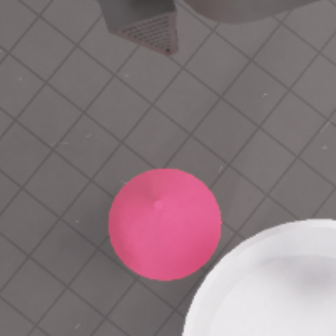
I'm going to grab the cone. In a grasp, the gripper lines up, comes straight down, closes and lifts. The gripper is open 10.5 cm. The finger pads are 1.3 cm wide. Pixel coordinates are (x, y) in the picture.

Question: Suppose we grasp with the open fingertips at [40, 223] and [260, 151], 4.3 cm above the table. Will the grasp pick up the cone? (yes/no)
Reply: no
